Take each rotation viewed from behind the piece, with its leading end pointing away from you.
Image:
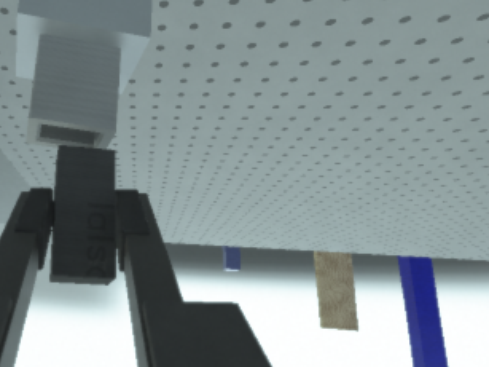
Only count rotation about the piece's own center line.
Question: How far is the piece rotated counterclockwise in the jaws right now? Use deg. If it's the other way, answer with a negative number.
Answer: -8.8
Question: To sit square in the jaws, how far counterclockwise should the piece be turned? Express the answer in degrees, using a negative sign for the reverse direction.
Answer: 8.8
